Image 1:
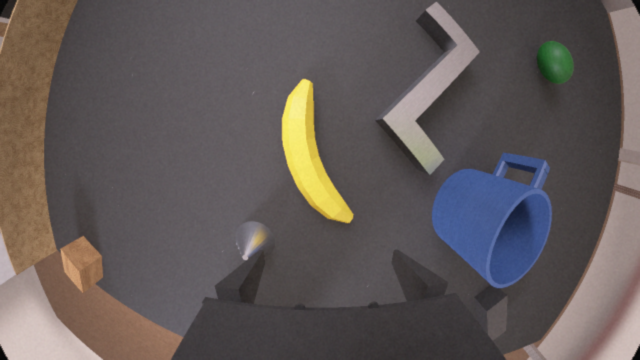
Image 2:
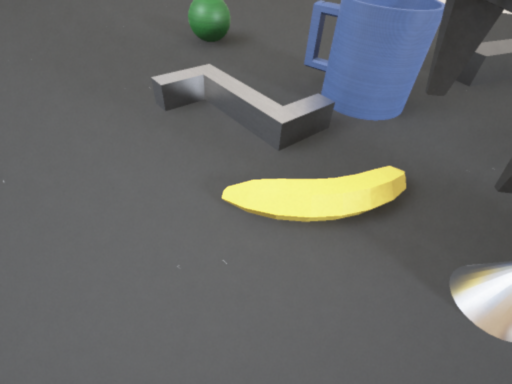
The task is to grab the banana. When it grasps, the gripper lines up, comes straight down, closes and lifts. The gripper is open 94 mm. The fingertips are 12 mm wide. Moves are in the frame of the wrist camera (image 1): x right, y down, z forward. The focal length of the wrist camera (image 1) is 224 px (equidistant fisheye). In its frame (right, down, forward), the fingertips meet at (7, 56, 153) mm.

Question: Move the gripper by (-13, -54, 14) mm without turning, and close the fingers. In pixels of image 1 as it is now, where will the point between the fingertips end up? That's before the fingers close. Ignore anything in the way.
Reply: (312, 182)

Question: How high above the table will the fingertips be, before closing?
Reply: 29 mm

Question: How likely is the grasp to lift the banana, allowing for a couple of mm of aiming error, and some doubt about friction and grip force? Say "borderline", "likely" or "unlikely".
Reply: unlikely
